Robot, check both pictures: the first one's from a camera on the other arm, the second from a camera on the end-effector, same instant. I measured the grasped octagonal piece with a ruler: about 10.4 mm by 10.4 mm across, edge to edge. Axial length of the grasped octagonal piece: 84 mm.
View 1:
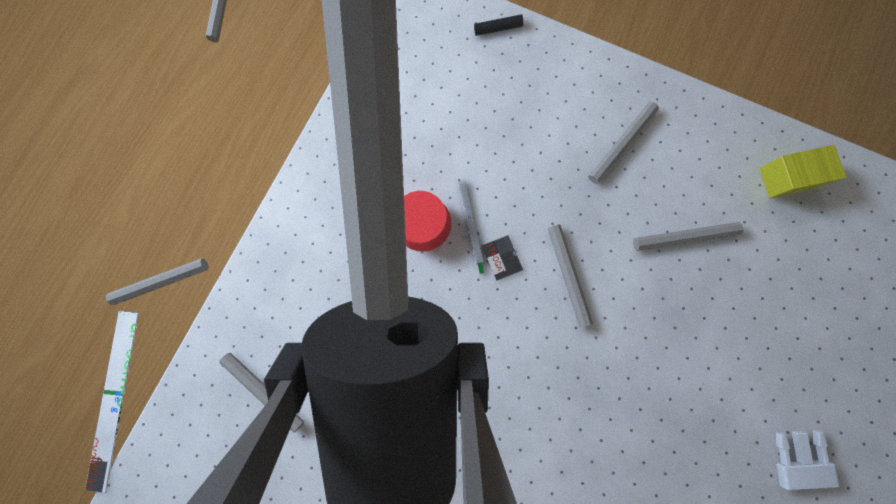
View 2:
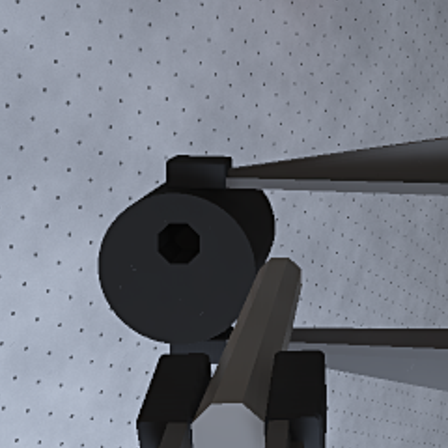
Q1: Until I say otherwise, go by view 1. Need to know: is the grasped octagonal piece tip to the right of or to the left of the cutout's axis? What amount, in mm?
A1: Left, 5.8 mm
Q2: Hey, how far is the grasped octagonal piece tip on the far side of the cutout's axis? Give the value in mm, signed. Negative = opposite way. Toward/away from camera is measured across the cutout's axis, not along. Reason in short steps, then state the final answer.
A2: View 1: tip at (381, 305), cutout at (407, 333)
View 2: tip at (280, 277), cutout at (178, 243)
Let g be the gap along the axis, d the offset away from view 1's camera, and s the offset to the right in view 1
s ≈ -5.8 mm
In view 1 it looks 5.7 mm out along the axis: 0.83 g + 0.56 d + 0.02 s = 5.7
In view 2 it looks 24.0 mm across the axis (right is positive): -0.65 d - 0.76 s = 24.0
Solving: g = 27.3 mm, d = -30.1 mm
Answer: -30.1
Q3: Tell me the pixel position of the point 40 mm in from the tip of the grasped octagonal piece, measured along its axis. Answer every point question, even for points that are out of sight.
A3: (366, 87)
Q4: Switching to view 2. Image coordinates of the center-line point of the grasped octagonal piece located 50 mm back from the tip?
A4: (256, 351)
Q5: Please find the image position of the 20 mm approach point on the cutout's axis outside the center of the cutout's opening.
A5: (161, 261)
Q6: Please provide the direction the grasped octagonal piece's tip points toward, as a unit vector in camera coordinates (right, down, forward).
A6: [-0.02, -0.19, 0.98]
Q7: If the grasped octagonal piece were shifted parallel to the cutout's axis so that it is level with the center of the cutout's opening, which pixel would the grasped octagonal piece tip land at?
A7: (289, 251)
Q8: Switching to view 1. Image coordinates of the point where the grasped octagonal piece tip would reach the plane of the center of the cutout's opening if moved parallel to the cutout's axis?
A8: (389, 412)
